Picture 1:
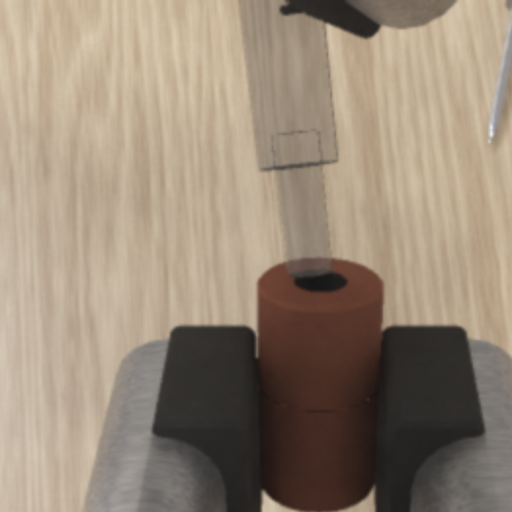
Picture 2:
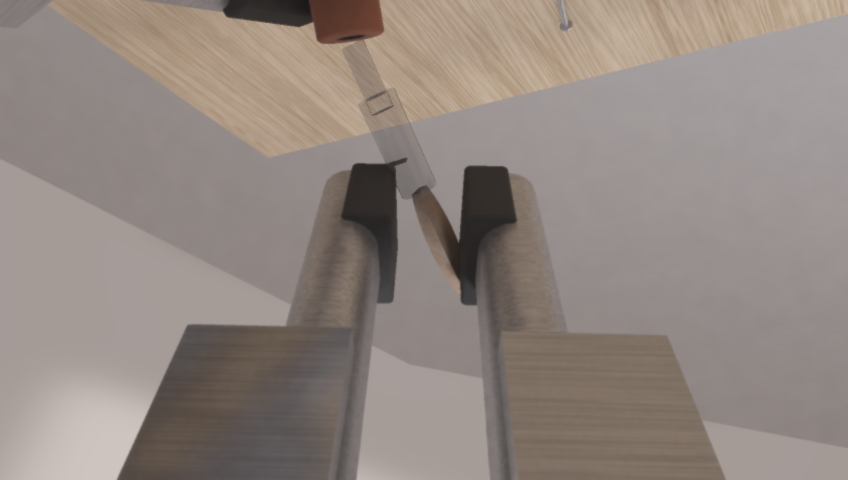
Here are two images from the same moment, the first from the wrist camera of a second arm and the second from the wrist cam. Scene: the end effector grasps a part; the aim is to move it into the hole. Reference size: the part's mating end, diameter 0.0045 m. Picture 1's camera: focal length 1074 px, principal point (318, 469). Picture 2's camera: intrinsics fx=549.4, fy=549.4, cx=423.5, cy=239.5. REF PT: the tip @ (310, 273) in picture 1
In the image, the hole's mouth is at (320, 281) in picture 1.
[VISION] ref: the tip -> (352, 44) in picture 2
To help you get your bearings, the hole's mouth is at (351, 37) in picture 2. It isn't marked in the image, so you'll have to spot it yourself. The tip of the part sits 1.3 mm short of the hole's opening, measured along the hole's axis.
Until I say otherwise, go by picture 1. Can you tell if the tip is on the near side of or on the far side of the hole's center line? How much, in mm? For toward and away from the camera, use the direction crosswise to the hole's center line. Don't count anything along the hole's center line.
Near side, 1.0 mm

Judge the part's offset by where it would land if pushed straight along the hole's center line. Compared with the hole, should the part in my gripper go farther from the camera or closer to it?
It should go farther from the camera.

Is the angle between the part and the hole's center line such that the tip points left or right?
Right

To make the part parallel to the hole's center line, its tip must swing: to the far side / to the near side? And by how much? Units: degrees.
Far side, 15.1°

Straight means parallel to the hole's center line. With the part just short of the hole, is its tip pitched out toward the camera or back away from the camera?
Out toward the camera
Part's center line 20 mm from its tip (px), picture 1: (286, 54)
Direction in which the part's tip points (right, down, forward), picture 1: [0.11, 0.94, 0.32]
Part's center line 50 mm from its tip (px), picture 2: (455, 270)
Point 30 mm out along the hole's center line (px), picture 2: (379, 195)
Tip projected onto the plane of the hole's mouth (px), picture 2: (350, 36)
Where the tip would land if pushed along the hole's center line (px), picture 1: (310, 285)
